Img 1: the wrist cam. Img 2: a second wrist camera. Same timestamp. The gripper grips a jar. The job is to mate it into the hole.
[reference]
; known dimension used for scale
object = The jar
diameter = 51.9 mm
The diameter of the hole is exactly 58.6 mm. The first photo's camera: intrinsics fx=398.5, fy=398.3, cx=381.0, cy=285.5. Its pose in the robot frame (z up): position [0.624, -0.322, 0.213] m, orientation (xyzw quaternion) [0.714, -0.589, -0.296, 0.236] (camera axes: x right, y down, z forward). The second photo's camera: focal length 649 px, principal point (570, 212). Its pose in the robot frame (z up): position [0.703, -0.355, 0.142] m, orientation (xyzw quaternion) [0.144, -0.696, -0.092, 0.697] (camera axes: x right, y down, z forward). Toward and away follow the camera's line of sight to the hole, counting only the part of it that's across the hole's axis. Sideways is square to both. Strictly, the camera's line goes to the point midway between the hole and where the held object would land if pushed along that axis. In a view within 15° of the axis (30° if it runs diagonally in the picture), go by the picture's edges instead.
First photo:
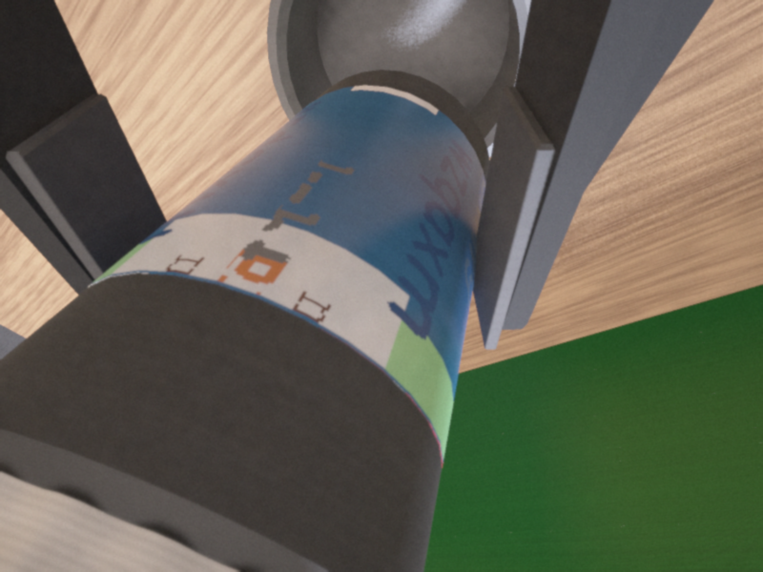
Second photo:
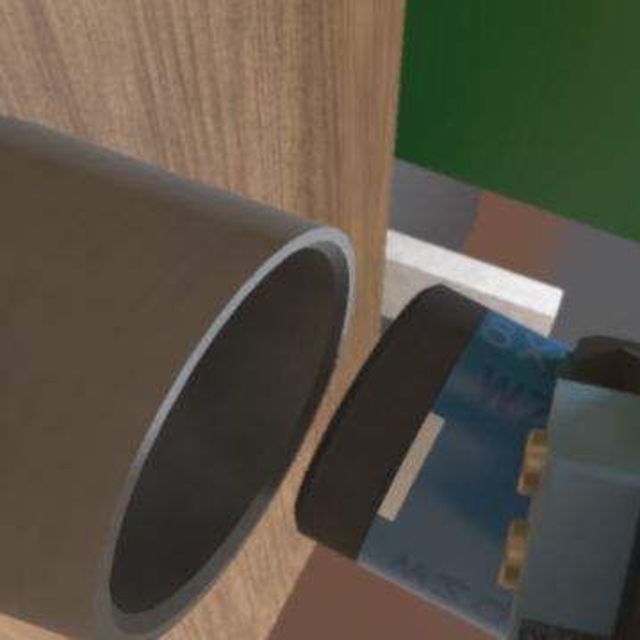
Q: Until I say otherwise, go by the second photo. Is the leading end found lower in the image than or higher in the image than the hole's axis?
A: higher
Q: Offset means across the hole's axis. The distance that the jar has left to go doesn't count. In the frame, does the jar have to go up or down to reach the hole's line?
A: It has to go down in the frame.
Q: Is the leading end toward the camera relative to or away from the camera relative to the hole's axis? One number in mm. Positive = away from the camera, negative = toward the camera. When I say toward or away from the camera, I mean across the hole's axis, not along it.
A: 19.5
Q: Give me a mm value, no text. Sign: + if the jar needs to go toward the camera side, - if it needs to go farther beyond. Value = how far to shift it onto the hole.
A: 19.5
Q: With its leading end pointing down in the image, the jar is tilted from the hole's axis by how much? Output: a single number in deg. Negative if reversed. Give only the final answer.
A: -7
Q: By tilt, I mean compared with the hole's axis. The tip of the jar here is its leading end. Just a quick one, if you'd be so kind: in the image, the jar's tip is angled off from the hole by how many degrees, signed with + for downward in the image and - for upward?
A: -7°
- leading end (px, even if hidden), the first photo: (391, 174)
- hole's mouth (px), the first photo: (398, 72)
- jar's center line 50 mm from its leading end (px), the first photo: (320, 301)
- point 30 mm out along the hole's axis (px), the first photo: (380, 118)
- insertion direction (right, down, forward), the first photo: [0.15, -0.69, 0.71]
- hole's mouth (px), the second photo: (258, 418)
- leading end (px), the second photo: (369, 395)
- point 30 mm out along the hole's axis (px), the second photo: (429, 479)
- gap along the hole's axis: 11.6 mm
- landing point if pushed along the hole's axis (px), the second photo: (315, 376)
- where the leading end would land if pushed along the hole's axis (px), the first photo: (397, 155)
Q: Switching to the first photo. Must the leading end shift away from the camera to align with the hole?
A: no
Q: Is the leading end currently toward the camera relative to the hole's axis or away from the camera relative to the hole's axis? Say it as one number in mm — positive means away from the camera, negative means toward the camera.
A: 21.0
